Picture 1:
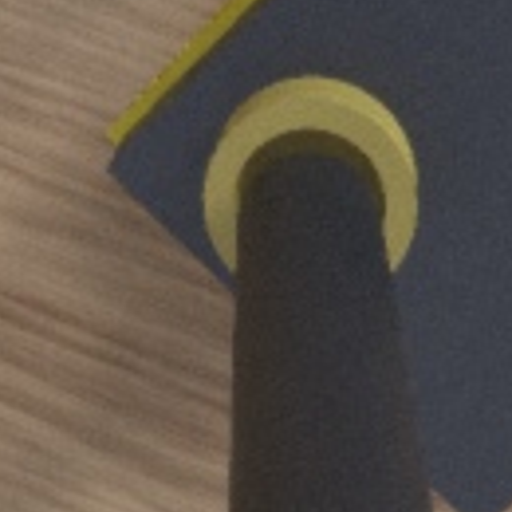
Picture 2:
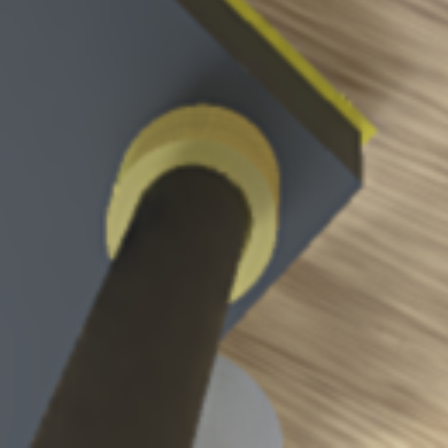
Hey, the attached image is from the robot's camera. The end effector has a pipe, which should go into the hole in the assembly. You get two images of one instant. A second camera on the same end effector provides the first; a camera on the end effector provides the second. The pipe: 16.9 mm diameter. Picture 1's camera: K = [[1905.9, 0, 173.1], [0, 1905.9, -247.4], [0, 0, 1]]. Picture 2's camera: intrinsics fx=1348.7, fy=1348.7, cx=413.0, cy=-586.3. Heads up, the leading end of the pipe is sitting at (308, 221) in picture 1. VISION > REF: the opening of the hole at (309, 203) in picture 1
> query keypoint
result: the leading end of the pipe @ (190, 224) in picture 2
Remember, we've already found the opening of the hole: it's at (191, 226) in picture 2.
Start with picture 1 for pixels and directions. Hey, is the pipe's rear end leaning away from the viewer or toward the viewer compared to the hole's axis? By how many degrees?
3° away

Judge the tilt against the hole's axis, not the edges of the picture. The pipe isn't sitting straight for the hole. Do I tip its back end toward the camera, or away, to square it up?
Toward

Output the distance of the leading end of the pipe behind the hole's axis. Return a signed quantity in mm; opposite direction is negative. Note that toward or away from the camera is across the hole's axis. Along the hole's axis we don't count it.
1.4

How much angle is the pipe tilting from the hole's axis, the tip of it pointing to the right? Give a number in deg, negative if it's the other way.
-4

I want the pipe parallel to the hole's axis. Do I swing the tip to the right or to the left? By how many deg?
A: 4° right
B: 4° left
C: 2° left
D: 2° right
A
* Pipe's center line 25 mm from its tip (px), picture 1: (315, 308)
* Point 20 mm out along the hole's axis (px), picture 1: (302, 257)
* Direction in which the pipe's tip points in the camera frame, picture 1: [0.04, -0.12, 0.99]
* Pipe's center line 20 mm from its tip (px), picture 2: (165, 296)
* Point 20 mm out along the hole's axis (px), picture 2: (177, 307)
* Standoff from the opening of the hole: 2.3 mm
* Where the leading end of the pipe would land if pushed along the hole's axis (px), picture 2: (192, 216)
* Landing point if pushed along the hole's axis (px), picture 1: (309, 215)

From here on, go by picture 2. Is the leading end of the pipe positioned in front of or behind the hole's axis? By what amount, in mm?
1.4 mm in front

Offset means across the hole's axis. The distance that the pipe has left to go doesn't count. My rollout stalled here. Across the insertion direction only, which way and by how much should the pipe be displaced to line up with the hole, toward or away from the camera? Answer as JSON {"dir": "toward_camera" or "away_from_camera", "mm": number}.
{"dir": "away_from_camera", "mm": 1.4}
